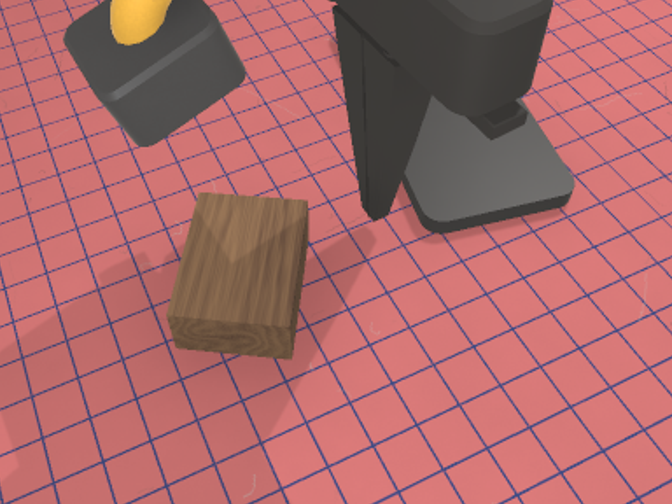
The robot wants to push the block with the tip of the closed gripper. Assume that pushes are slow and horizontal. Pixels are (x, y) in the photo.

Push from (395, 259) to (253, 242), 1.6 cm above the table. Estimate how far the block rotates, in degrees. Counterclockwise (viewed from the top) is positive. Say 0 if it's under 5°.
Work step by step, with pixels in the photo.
In the photo, it goes mostly left.
The center of mass is at (243, 272). Projected to the push's height, it's at (242, 266).
The push's line passes above the center of mass.
Pushing left, above the center of mass, turns it counterclockwise.
Answer: 31
